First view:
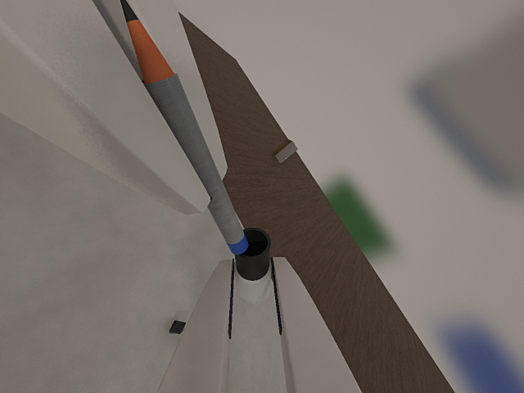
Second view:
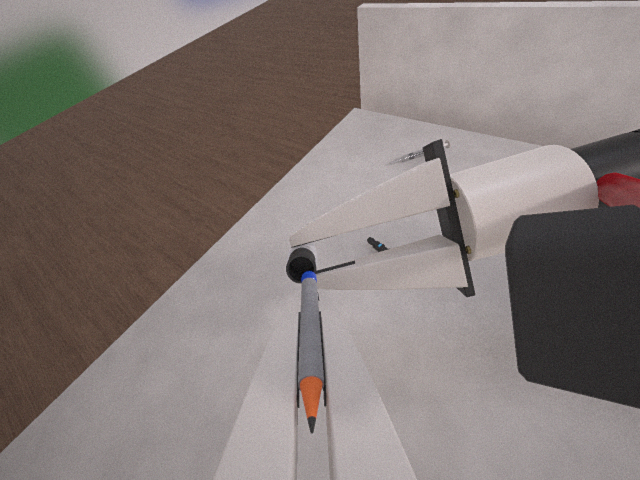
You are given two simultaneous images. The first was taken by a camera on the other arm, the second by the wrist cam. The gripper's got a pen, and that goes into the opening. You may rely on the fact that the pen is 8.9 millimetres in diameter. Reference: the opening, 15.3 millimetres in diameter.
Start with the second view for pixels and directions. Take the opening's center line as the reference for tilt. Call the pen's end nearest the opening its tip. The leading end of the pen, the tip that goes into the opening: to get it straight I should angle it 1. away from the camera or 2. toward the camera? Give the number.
1
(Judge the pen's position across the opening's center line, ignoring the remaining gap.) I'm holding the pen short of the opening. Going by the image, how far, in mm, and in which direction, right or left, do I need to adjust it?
5 mm, left
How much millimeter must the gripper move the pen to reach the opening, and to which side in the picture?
5 mm to the left
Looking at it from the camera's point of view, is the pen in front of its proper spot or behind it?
behind
